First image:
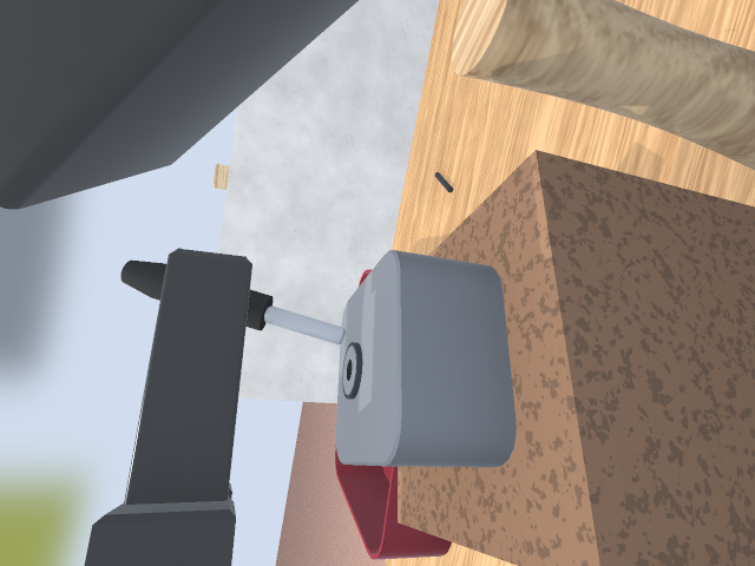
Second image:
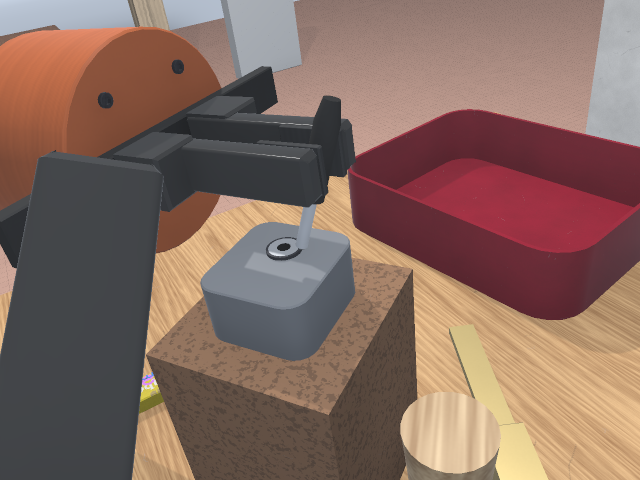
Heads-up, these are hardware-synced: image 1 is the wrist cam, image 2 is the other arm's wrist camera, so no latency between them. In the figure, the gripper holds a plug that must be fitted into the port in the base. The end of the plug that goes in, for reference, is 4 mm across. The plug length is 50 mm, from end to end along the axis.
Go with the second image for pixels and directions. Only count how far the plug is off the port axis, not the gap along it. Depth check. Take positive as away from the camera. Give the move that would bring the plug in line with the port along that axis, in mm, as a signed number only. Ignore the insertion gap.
+4.4

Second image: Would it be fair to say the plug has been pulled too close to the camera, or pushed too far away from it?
pulled

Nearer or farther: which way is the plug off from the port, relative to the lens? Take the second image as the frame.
Nearer

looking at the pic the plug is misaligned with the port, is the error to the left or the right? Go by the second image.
to the right

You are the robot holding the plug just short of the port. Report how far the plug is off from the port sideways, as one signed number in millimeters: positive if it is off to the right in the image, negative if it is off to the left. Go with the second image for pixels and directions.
+5.6 mm

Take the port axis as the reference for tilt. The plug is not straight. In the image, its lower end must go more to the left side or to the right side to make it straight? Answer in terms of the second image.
right

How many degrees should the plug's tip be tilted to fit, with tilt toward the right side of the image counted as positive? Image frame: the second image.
18.0°
